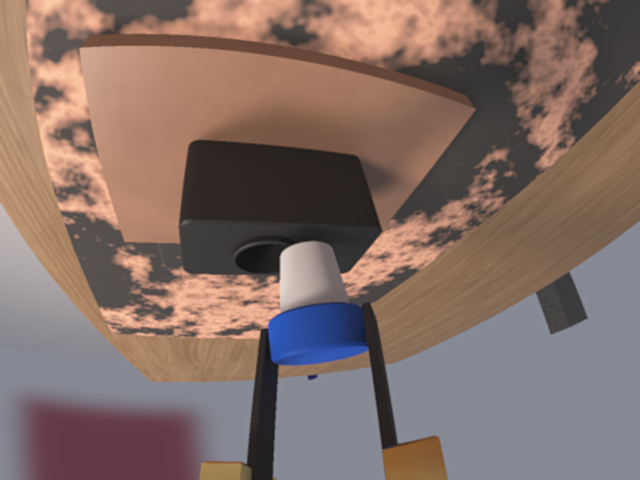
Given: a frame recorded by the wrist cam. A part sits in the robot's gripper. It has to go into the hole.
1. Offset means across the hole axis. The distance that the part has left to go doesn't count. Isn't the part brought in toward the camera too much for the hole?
Yes
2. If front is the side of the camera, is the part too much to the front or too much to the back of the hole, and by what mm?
Too much to the front, 6.9 mm.
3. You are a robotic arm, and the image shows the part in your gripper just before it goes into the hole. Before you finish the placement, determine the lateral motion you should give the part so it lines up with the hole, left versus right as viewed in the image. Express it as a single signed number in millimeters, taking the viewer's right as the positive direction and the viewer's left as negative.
-15.9 mm
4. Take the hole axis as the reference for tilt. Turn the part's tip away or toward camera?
away
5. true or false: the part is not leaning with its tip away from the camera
true
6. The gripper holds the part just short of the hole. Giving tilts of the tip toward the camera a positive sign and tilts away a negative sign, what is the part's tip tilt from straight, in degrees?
+2°
